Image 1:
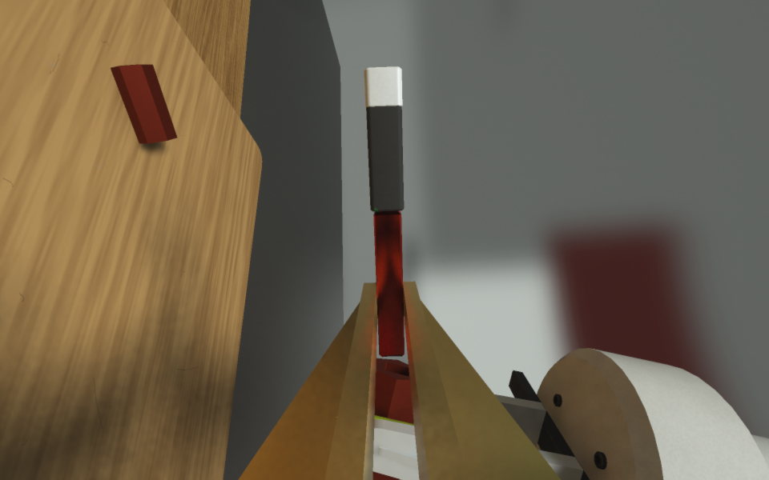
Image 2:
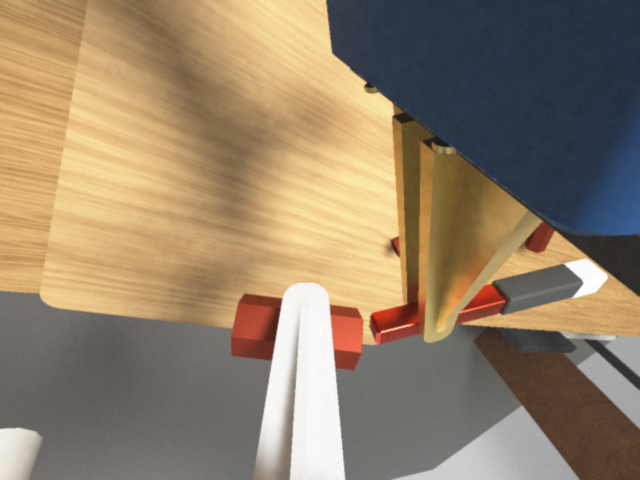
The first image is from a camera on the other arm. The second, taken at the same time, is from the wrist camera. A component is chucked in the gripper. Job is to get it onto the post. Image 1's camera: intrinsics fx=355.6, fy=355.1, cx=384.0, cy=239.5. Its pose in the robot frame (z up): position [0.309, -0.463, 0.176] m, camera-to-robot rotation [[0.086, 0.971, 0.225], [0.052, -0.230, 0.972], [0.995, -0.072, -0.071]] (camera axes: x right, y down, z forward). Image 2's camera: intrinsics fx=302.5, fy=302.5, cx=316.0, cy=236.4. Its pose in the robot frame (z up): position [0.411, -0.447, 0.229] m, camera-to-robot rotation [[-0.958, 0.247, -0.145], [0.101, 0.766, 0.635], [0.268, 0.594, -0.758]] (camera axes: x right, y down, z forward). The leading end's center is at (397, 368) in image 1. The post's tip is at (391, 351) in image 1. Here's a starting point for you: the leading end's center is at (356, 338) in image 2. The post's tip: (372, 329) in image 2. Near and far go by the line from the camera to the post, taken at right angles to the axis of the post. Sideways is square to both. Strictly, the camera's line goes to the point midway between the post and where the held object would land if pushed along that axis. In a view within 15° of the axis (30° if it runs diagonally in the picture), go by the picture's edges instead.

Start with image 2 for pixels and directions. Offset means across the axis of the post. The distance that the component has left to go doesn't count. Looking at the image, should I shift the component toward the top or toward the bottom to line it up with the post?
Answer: Shift it toward the top of the image.
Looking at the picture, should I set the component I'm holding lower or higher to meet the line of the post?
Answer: higher
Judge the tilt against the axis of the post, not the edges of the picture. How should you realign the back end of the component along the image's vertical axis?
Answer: Tilt it down
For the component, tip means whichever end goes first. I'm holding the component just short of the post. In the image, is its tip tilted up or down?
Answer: Down
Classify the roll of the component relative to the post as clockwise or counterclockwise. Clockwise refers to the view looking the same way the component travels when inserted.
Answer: Counterclockwise
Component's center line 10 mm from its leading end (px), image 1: (391, 394)
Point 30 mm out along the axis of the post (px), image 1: (394, 420)
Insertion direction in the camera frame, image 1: [-0.03, -0.98, -0.21]
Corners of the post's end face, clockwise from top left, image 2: (369, 315), (376, 332), (375, 343), (368, 326)
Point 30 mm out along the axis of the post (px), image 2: (298, 347)
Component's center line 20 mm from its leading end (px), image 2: (305, 331)
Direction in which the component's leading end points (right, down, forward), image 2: [0.99, 0.14, 0.06]
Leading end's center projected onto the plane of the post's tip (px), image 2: (374, 333)
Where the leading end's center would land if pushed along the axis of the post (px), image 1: (396, 351)
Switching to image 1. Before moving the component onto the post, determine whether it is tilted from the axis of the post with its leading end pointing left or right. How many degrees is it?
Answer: 15 degrees right
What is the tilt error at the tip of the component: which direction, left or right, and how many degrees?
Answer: Right, 15°
